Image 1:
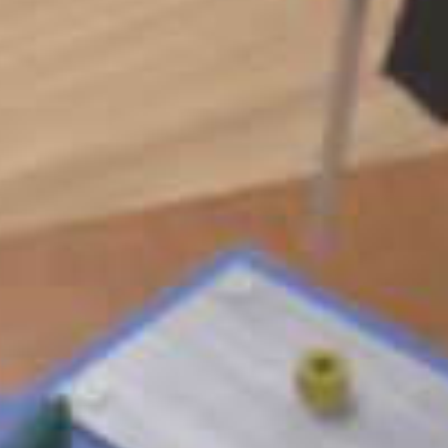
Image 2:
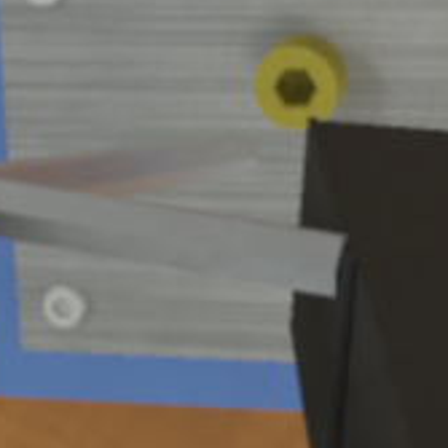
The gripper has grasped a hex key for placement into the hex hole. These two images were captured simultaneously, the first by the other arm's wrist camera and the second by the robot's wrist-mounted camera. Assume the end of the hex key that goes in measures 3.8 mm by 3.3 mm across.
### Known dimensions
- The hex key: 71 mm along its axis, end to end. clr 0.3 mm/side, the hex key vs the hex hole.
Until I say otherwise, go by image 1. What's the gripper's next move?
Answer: Tilt the hex key's tail end 9° to the left and 11° nearer to the camera, pivoting on its leading end. Roll it 8° anticlockwise, as seen from its tail end. Move the hex key 0.0005 m to the right. Then push it straight in.
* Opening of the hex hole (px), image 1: [322, 364]
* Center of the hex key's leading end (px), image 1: [317, 257]
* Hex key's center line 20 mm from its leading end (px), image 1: [335, 139]
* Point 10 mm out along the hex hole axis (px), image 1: [321, 317]
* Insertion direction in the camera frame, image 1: [0.00, 0.78, 0.63]
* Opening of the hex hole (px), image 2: [295, 88]
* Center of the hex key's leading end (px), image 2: [239, 153]
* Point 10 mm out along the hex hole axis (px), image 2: [273, 114]
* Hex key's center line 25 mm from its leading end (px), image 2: [160, 166]
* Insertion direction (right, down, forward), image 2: [0.26, -0.13, 0.96]
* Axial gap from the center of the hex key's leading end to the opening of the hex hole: 0.0222 m
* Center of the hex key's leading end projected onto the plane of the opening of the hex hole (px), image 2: [291, 92]
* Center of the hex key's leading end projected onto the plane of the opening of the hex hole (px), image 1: [319, 364]
